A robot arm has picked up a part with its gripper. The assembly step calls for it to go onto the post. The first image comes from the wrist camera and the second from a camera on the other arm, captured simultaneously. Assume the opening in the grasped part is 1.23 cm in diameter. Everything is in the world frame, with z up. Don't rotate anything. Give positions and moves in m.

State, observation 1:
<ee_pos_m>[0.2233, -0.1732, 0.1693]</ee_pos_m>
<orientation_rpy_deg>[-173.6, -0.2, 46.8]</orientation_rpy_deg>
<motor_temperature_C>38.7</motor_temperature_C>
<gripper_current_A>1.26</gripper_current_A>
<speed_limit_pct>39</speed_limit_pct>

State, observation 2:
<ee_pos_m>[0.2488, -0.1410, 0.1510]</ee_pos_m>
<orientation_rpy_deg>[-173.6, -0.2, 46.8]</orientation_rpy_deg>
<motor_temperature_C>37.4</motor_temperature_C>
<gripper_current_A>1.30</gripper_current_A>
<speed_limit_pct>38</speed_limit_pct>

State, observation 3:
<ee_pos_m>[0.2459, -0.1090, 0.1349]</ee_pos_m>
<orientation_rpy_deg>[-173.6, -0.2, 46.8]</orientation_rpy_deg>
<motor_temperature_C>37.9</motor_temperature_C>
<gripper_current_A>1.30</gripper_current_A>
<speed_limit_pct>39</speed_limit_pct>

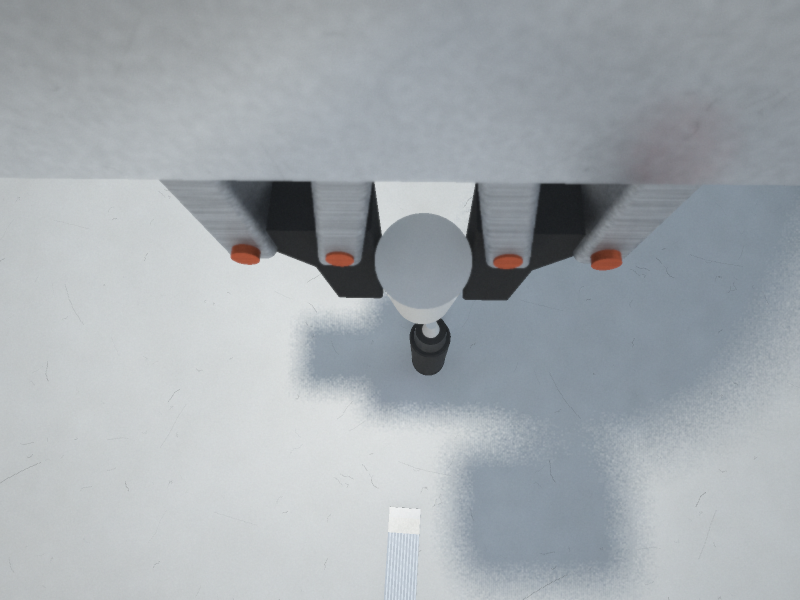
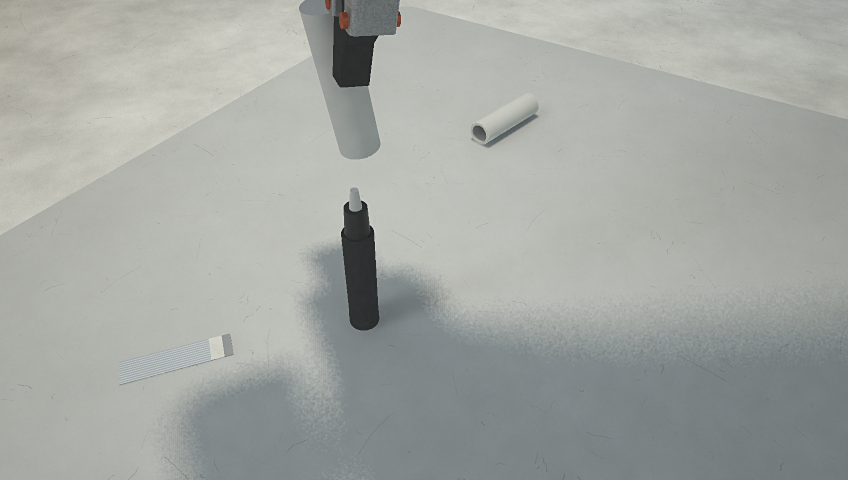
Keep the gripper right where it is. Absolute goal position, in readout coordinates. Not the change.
[0.2459, -0.1090, 0.1349]

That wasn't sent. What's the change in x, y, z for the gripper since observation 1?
[0.0226, 0.0642, -0.0344]

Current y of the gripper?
-0.1090 m
